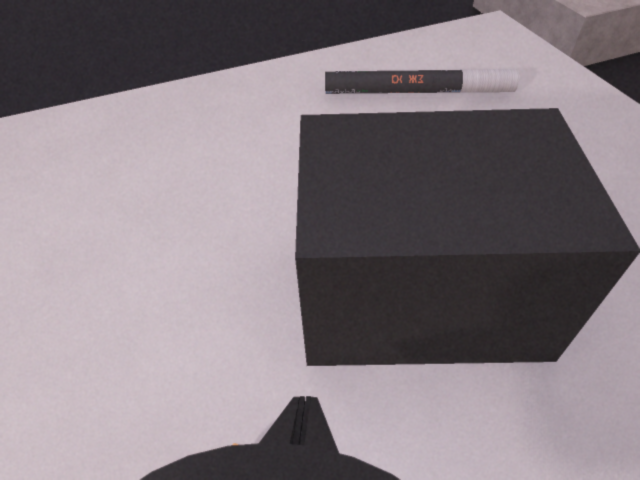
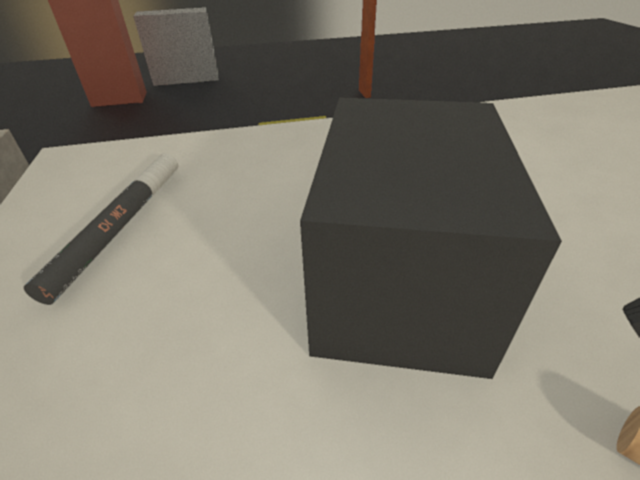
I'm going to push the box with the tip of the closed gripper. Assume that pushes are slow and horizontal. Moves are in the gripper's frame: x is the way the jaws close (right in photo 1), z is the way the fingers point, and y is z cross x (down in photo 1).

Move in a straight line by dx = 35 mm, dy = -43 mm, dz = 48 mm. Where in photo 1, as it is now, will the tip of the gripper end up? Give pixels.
[394, 258]

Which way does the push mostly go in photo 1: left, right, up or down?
up

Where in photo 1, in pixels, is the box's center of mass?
[429, 239]

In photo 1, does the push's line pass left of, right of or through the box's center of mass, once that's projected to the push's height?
Left of it

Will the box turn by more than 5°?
Yes
